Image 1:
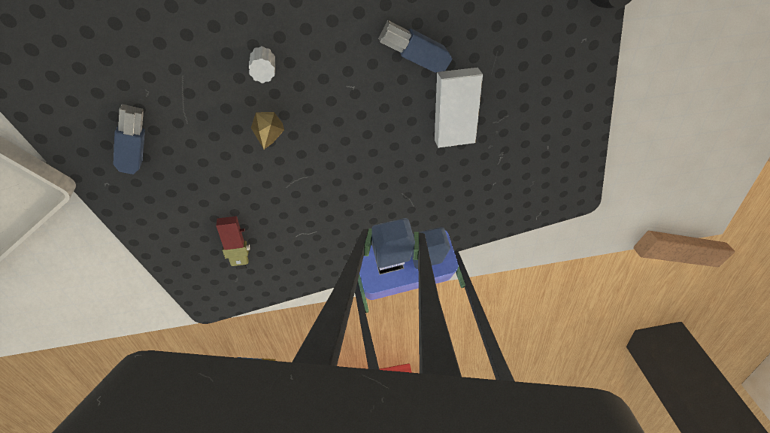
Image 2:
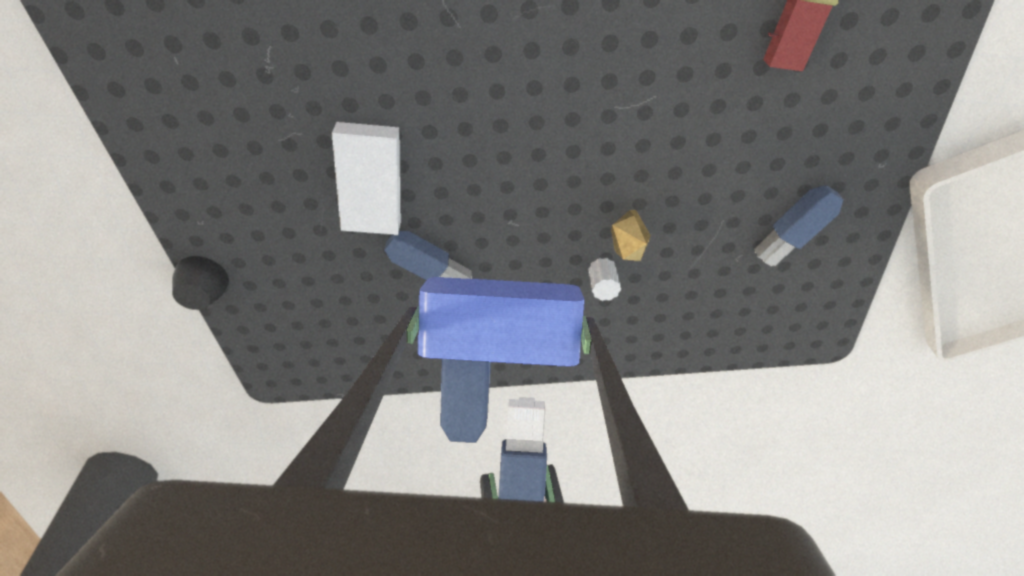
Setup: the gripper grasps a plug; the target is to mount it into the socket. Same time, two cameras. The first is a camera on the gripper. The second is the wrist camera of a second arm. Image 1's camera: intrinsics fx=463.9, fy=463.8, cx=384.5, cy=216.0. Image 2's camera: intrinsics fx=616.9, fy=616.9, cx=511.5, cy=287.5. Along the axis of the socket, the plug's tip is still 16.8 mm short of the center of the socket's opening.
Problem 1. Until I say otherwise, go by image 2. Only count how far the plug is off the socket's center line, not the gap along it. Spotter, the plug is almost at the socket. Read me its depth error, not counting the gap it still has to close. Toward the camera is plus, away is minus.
+1.9 mm
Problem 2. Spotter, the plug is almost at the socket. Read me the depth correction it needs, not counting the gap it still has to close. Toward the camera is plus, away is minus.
-1.9 mm
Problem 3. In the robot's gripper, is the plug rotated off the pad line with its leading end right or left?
right
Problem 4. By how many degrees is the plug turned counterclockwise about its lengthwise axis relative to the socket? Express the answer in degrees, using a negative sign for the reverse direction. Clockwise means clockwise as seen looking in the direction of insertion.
0
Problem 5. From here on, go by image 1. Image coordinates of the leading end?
(390, 260)
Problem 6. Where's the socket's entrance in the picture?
(389, 264)
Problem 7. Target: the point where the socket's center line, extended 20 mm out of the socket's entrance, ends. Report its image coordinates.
(391, 254)
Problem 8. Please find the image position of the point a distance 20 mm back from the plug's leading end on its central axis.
(391, 249)
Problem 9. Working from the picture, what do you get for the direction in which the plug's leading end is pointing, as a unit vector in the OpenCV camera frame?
[-0.02, 0.33, 0.94]
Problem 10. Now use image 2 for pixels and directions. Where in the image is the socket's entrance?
(527, 351)
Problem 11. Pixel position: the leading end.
(527, 403)
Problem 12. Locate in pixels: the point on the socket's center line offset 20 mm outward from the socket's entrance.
(523, 410)
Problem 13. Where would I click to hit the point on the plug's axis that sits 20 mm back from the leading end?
(523, 461)
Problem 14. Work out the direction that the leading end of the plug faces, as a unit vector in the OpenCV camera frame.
[0.06, -0.98, -0.21]
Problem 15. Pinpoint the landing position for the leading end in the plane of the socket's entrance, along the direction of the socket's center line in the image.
(530, 353)
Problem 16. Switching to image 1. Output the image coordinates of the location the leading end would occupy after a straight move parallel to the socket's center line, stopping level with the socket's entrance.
(389, 268)
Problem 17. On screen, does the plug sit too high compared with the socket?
No
